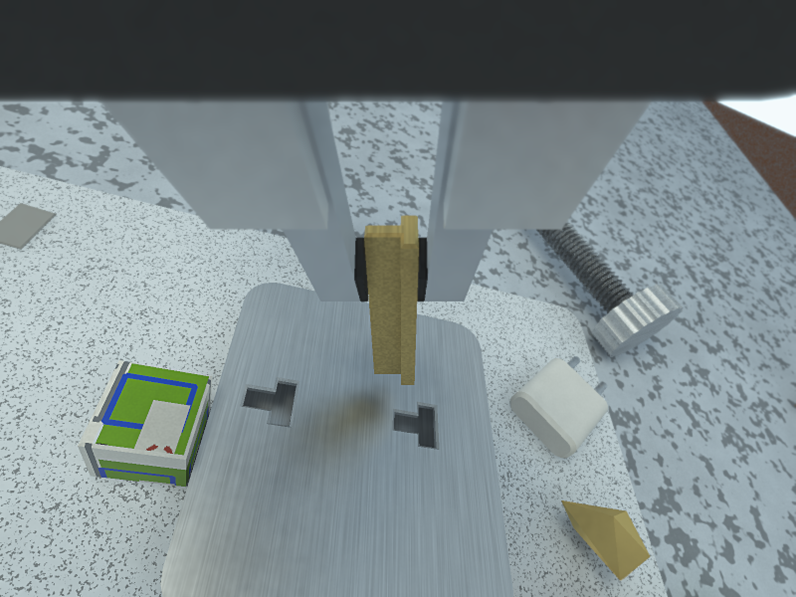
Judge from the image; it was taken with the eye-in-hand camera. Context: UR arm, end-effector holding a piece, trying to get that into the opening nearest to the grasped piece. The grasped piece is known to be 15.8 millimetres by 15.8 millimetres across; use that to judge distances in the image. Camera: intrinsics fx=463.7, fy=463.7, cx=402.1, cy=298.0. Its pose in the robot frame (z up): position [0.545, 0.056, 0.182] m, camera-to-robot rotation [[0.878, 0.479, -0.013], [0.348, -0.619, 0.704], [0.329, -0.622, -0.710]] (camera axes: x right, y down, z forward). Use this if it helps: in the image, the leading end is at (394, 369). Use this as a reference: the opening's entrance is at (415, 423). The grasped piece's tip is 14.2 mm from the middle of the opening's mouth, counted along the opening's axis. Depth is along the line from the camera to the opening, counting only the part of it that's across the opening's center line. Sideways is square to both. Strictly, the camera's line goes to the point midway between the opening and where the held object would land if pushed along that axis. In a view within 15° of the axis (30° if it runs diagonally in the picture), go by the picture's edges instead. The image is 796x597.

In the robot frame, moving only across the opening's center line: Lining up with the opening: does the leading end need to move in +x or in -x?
+x
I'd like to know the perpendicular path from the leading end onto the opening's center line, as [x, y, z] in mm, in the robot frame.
[18.4, -7.9, 0.0]
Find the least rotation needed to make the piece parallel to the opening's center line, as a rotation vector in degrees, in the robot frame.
[-4, 19, 0]
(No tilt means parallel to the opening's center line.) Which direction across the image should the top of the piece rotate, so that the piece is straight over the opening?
Right
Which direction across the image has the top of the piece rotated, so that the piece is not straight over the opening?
Left
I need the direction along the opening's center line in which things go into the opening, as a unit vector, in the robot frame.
[0.00, 0.00, -1.00]
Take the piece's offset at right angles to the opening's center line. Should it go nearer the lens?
Yes
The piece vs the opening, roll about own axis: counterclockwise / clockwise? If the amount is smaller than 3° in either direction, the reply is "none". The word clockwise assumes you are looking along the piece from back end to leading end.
none
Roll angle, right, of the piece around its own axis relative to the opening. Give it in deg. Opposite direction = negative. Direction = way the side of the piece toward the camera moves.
0
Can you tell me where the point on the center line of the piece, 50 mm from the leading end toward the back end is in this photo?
(392, 277)
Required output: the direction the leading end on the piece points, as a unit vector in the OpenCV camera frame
[0.00, 0.70, 0.71]
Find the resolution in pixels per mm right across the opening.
2.5
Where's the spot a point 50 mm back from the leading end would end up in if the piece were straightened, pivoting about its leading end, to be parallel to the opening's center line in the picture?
(443, 290)
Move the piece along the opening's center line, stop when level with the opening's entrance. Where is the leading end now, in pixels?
(383, 386)
